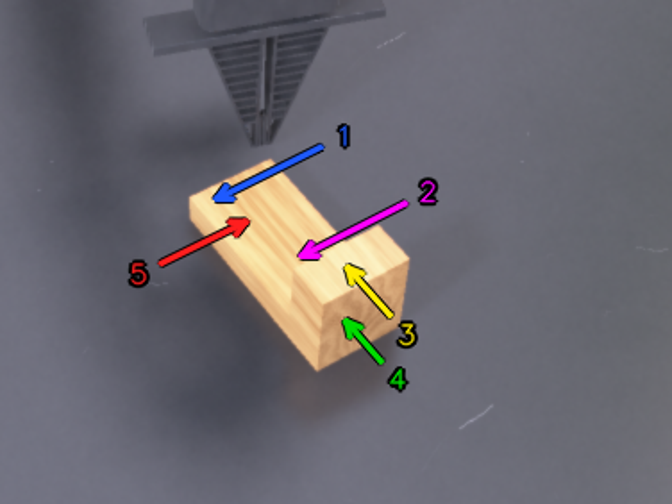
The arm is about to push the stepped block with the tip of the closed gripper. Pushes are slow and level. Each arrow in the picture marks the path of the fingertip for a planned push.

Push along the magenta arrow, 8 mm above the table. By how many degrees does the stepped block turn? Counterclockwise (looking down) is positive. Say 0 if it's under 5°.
24
